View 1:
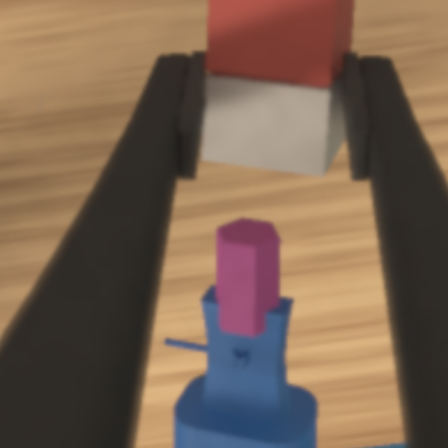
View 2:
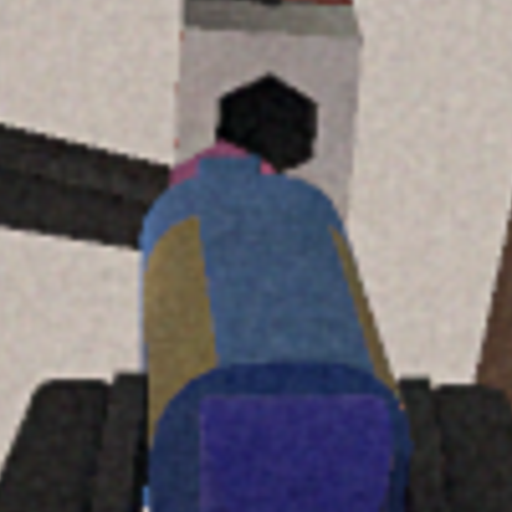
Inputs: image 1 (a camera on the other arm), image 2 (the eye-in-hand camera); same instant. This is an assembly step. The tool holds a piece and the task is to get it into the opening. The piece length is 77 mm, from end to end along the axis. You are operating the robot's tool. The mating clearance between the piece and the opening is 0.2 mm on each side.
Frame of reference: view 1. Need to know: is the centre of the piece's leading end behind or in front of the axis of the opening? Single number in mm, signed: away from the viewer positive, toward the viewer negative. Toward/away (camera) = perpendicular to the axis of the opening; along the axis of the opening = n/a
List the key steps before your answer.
View 1: leading end at (248, 231), opening at (276, 149)
View 2: leading end at (221, 194), opening at (266, 128)
Let g be the gap along the axis, d the offset away from view 1's camera, and s the offset to the right in view 1
s ≈ -3.3 mm
In view 1 it looks 11.3 mm out along the axis: 0.94 g - 0.35 d = 11.3
In view 2 it looks -4.1 mm across the axis (right is positive): 0.92 d + 0.38 s = -4.1
Solving: g = 10.9 mm, d = -3.1 mm
=> -3.1
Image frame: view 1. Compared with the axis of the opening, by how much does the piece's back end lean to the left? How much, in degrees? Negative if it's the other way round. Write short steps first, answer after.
Leading end at (248, 231)
30 mm back along its center line: (246, 419)
If it were straight, that would be at (238, 423)
The difference has a component of 6.9 px to the right
At about 6.93 px/mm, that's 6.9 / 6.93 = 1.0 mm
Its back end leans asin(1.0 / 30) = 2° that way, so its leading end points to the left
=> -2
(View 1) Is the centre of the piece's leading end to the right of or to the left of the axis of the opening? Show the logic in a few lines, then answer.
Leading end at (248, 231), opening at (276, 149)
Gap along the axis ≈ 10.9 mm
Pushed straight in, it lands at (251, 156)
Its miss has a component of 24.4 px to the left
Scale that way ≈ 7.39 px/mm
Offset = 24.4 / 7.39 = 3.3 mm
=> Left
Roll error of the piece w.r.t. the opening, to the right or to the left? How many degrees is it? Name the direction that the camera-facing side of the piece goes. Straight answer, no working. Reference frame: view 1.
3 deg left
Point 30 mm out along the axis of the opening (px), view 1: (265, 345)
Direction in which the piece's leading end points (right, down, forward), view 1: [0.03, -0.96, -0.28]
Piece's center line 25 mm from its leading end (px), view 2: (240, 300)
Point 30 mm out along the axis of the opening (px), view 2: (278, 248)
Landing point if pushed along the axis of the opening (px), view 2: (220, 153)
